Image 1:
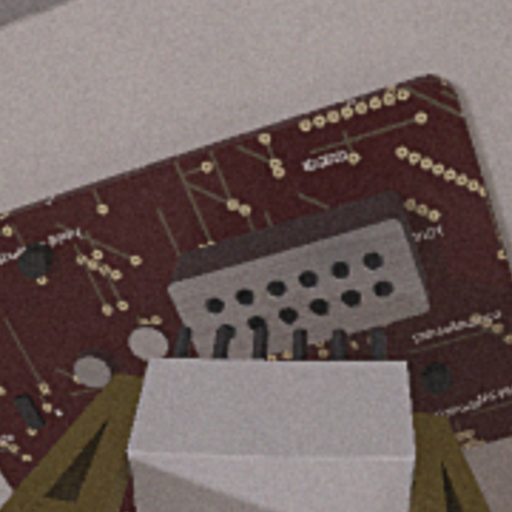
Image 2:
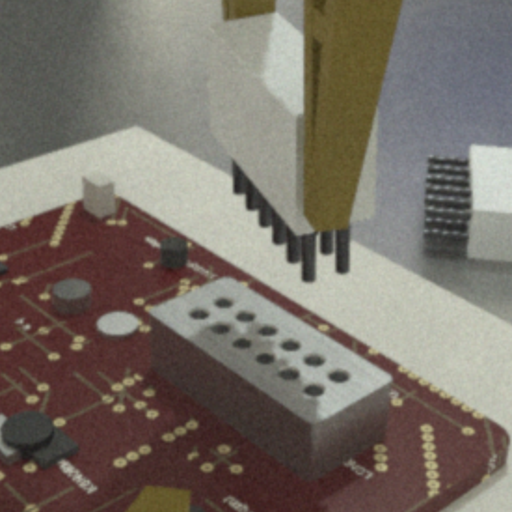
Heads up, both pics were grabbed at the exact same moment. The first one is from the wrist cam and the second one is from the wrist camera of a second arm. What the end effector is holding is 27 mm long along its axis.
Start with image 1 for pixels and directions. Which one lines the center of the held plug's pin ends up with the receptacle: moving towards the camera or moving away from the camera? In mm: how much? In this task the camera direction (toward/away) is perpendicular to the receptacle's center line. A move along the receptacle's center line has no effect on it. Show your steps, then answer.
Image 1: leading end at [281, 348], receptacle at [298, 299]
Image 2: leading end at [288, 229], receptacle at [266, 343]
Let g be the gap along the axis, d the offset away from image 1's camera, and s the offset to the right in image 1
s ≈ -1.4 mm
In image 1 it looks 6.9 mm out along the axis: 0.52 g + 0.86 d + 0.01 s = 6.9
In image 2 it looks 16.5 mm out along the axis: 0.83 g - 0.17 d - 0.54 s = 16.5
Solving: g = 18.3 mm, d = -3.1 mm
Answer: away, 3.1 mm
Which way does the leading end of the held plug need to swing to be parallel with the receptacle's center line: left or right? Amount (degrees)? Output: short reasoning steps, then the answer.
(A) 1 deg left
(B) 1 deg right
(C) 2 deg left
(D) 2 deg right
Leading end at [281, 348]
20 mm back along its center line: [273, 452]
If it were straight, that would be at [267, 443]
The difference has a component of 7.3 px right
At about 8.6 px/mm, that's 7.3 / 8.6 = 0.8 mm
Its back end leans asin(0.8 / 20) = 2° that way, so its leading end points left
Answer: D
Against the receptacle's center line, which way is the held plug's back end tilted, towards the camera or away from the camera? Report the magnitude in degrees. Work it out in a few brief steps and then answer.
Leading end at [281, 348]
20 mm back along its center line: [273, 452]
If it were straight, that would be at [267, 443]
The difference has a component of 8.9 px away from the camera
At about 6.5 px/mm, that's 8.9 / 6.5 = 1.4 mm
Its back end leans asin(1.4 / 20) = 4° that way, so its leading end points towards the camera
Answer: away, 4 deg
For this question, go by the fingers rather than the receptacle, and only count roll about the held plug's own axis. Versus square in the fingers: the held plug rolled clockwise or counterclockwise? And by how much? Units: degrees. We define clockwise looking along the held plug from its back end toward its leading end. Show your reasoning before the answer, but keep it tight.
Across its leading end, its midline runs from [186, 346] to [376, 349]
Square in the fingers, that would run from [186, 338] to [375, 357]
So it's rolled about 6° counterclockwise
Answer: counterclockwise, 6 deg
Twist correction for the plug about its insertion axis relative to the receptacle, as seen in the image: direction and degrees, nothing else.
counterclockwise 20°
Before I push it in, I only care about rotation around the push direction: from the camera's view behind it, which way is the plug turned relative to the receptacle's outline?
Clockwise
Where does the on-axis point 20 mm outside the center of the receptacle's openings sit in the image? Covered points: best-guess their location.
[288, 375]
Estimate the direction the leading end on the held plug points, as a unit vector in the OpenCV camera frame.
[0.06, -0.46, 0.89]
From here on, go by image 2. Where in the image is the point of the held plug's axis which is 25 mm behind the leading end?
[286, 69]
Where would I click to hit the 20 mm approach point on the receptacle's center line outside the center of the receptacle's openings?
[271, 226]
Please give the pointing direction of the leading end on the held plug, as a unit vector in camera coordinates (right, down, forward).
[0.02, 0.85, 0.53]
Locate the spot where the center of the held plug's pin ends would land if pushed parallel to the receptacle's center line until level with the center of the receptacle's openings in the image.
[282, 335]
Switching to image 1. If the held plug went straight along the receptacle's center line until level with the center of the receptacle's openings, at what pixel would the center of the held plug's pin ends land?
[290, 280]
